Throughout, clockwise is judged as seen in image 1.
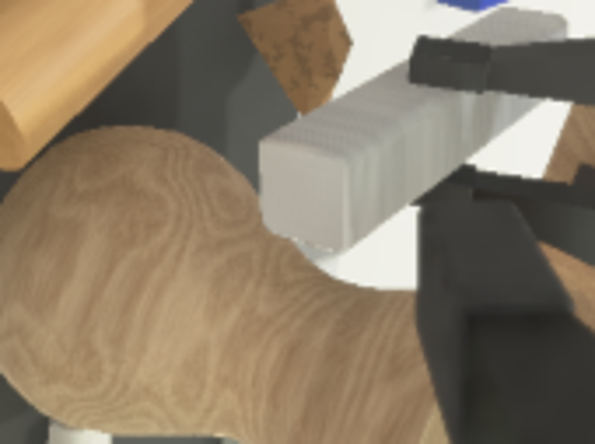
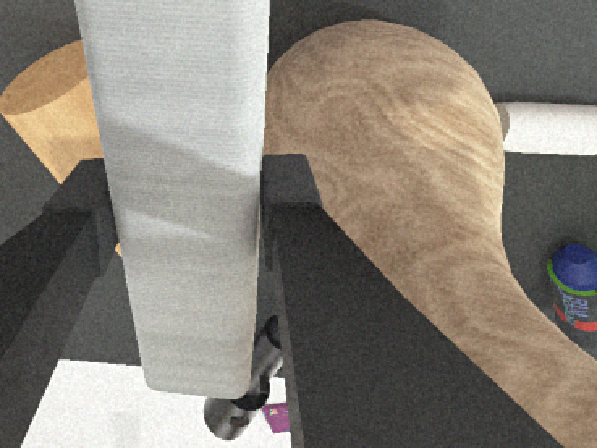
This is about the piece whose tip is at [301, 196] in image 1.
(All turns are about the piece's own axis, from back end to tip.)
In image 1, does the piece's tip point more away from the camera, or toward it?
Toward

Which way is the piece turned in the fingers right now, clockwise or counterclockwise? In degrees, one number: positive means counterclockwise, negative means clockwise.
7

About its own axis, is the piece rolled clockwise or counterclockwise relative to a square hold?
Counterclockwise
